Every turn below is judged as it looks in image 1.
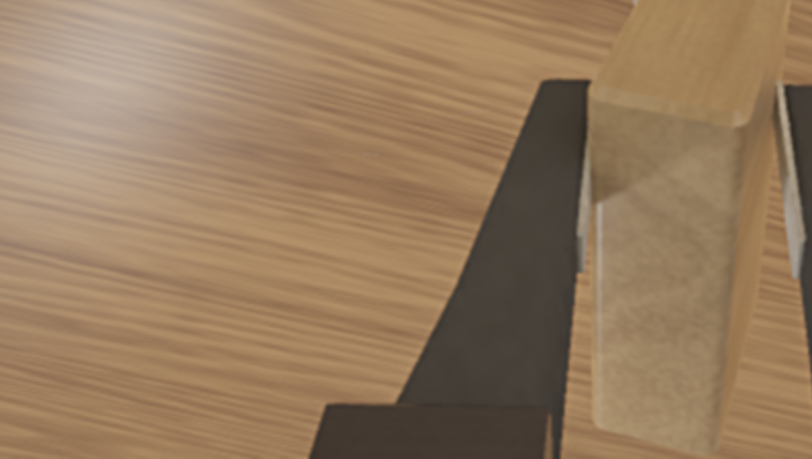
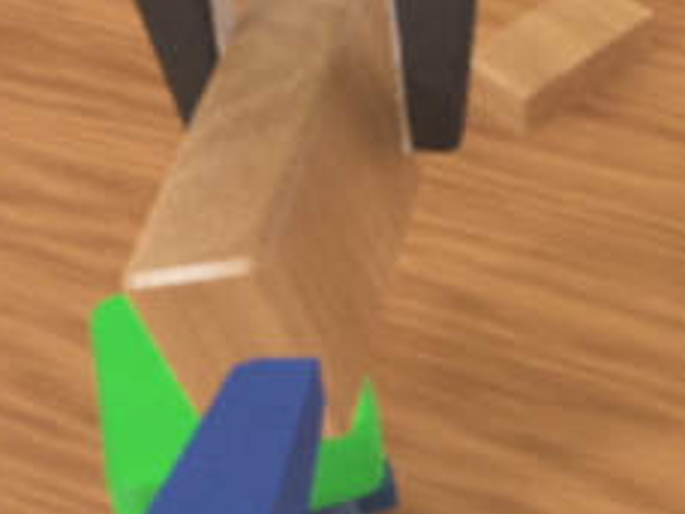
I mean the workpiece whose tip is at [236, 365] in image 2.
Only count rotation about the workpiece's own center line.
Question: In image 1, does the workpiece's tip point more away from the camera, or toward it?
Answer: Away

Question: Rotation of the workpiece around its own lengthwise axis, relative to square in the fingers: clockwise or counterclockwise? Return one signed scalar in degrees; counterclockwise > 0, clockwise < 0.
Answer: -15
